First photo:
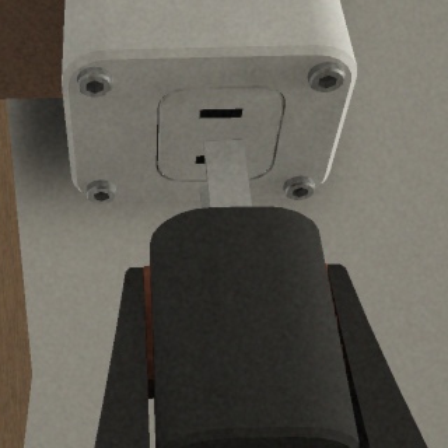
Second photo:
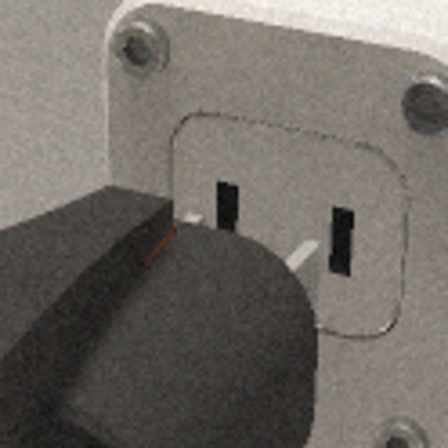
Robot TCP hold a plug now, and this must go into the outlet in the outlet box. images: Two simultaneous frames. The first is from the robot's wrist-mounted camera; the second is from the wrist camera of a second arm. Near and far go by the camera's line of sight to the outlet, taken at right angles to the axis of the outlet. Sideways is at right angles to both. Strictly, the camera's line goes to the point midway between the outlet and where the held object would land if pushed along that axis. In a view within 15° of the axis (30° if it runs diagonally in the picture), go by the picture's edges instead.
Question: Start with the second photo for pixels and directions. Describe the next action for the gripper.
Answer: It's lined up and straight, so push it straight in.
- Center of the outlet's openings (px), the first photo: (218, 137)
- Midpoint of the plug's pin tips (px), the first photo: (220, 164)
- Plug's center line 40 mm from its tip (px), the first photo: (245, 397)
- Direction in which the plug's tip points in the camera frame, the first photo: [-0.01, -0.77, 0.64]
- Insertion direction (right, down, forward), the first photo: [-0.01, -0.76, 0.65]
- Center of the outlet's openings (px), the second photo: (283, 228)
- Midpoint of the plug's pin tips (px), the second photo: (255, 255)
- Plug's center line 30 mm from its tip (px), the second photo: (111, 400)
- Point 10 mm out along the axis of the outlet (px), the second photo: (240, 271)
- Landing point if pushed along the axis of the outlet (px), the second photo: (281, 229)
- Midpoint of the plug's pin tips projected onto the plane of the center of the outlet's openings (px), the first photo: (217, 136)
